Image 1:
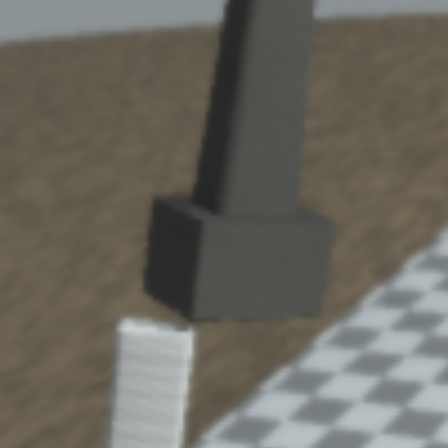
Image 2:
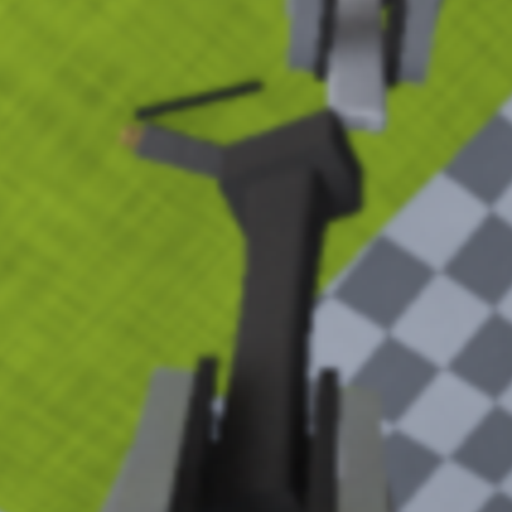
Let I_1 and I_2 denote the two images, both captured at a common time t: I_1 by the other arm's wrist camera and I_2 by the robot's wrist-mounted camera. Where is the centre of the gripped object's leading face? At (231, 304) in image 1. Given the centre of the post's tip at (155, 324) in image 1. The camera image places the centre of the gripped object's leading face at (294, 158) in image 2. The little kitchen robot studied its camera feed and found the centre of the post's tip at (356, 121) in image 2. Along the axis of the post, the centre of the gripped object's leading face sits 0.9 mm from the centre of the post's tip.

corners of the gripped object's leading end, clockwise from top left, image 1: (138, 291), (269, 288), (324, 318), (189, 323)
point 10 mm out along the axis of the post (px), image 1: (166, 230)
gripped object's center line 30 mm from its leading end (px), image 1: (268, 16)
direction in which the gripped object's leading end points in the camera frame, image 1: [-0.10, 0.89, 0.45]
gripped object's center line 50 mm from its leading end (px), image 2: (268, 382)
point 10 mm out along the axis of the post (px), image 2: (356, 151)
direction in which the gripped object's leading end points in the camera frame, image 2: [0.07, -0.62, 0.78]
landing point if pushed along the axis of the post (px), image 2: (294, 156)
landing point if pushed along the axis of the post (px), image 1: (230, 312)
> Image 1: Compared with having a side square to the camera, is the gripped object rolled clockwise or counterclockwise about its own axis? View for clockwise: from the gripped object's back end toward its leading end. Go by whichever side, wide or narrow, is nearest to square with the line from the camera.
counterclockwise
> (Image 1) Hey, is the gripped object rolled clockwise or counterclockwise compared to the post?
counterclockwise
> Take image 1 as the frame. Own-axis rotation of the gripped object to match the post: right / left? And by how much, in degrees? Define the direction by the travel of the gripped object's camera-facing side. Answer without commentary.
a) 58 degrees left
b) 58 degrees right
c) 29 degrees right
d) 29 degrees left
d
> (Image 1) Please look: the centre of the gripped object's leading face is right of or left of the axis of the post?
right
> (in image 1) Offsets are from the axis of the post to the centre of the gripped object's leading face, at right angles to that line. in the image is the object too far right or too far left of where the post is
too far right
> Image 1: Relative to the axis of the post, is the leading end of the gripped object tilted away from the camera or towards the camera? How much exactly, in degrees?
towards, 5 degrees
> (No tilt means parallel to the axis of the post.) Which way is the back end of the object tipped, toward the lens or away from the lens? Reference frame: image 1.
Away from the lens
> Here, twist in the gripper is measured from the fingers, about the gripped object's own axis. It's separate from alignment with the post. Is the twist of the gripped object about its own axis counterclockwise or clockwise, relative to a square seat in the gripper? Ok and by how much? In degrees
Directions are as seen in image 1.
counterclockwise, 29 degrees
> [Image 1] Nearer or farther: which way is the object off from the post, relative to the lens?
Farther
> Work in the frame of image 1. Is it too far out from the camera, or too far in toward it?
Too far out from the camera, 6.0 mm.
